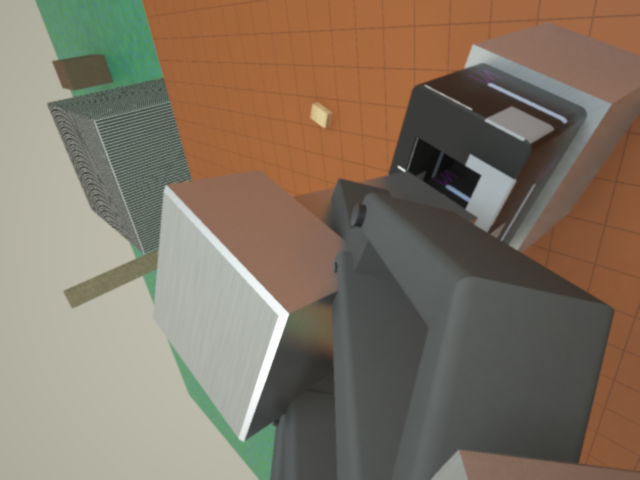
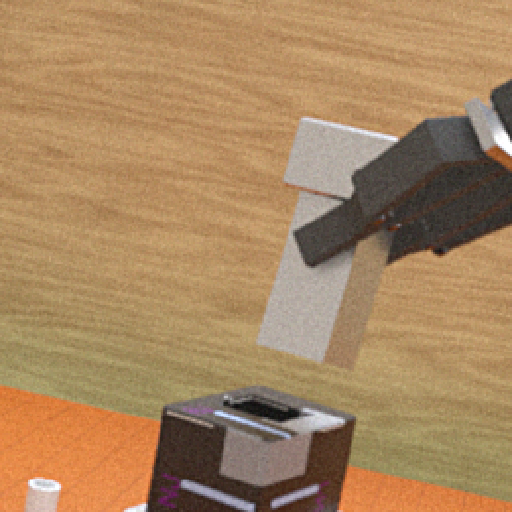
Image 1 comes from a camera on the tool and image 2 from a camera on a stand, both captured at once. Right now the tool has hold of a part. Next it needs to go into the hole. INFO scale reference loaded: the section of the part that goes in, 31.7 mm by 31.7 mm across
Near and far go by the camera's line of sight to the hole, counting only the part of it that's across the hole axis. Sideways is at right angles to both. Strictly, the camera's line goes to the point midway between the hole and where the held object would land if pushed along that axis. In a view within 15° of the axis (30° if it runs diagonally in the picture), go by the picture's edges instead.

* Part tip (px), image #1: [422, 228]
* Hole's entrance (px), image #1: [434, 187]
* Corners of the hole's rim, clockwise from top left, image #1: [416, 136], [481, 175], [452, 236], [397, 196]
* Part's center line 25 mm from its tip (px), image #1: [382, 244]
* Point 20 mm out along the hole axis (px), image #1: [405, 204]
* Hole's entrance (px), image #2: [265, 408]
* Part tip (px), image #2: [305, 357]
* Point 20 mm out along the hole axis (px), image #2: [274, 363]
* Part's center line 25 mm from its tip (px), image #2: [322, 300]
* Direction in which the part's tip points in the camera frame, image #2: [-0.29, 0.96, 0.02]
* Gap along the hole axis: 26.3 mm
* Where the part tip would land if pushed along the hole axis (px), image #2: [293, 417]
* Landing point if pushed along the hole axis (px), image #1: [461, 203]
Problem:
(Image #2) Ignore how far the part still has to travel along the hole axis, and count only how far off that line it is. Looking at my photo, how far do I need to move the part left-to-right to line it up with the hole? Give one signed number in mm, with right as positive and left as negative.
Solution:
-12.3 mm
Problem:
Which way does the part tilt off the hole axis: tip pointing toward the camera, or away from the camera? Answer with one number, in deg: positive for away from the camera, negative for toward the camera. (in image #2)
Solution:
-11
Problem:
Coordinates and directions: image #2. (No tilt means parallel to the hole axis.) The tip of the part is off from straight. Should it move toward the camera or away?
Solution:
away
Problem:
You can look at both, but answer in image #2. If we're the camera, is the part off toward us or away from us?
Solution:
toward us
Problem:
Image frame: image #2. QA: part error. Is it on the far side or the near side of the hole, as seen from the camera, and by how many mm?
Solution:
Near side, 6.0 mm
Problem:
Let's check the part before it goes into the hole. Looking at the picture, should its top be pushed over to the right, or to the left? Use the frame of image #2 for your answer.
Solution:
Left
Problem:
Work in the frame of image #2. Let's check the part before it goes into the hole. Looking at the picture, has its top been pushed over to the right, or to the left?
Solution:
Right
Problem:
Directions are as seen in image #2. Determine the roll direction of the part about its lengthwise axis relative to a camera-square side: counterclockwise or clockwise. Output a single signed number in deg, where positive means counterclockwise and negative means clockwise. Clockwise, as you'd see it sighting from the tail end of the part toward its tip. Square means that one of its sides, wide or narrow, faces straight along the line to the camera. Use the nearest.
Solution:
-26
